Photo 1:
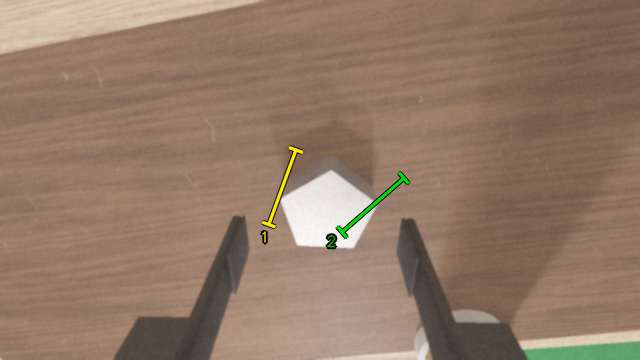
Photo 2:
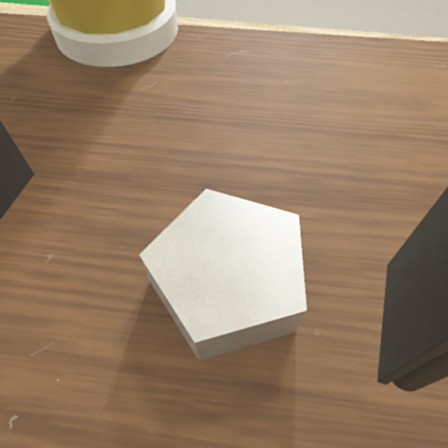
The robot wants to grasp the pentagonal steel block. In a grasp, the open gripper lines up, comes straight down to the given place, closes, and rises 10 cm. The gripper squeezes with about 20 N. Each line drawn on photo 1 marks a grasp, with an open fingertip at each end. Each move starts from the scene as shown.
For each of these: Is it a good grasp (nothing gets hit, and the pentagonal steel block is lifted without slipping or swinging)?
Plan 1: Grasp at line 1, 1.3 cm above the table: No
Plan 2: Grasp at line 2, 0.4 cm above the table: No
